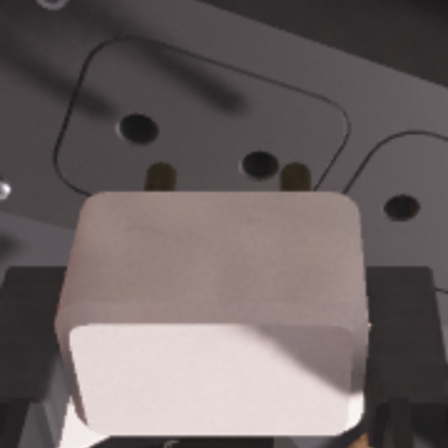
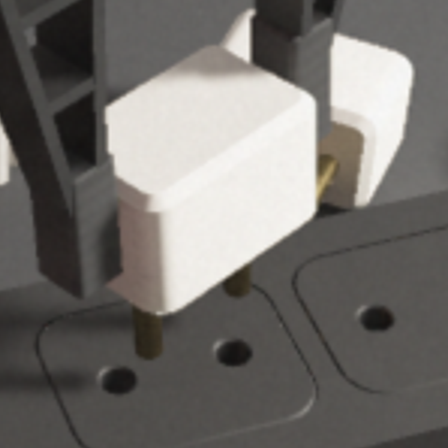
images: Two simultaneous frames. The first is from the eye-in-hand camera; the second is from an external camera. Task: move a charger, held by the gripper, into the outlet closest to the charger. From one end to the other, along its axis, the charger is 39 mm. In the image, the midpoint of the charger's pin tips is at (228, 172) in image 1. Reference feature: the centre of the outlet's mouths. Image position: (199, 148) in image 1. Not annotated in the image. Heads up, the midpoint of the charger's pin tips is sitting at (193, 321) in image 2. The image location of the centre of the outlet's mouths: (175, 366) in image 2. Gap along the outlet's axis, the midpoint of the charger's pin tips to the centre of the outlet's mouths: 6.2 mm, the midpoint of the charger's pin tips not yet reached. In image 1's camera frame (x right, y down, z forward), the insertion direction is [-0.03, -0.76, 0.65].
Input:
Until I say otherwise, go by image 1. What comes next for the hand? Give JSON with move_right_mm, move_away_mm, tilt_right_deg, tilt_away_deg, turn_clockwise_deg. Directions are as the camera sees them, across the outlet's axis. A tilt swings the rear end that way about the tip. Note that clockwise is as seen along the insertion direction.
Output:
{"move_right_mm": -4.3, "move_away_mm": 1.2, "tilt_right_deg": 2, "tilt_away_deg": 6, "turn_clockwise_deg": 24}
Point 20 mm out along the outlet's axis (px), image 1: (195, 249)
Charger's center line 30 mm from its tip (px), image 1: (218, 325)
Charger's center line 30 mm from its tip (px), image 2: (186, 167)
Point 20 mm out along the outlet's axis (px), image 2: (182, 273)
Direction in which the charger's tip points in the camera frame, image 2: [0.06, 0.74, 0.68]
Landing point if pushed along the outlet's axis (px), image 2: (191, 349)
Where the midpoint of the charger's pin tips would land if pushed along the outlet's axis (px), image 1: (229, 143)
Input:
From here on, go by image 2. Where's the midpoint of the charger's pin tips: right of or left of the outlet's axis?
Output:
Right
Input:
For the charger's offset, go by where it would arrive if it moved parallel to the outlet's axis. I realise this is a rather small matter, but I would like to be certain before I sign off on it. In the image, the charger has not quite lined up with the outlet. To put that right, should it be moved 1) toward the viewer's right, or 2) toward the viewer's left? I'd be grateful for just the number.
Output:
2
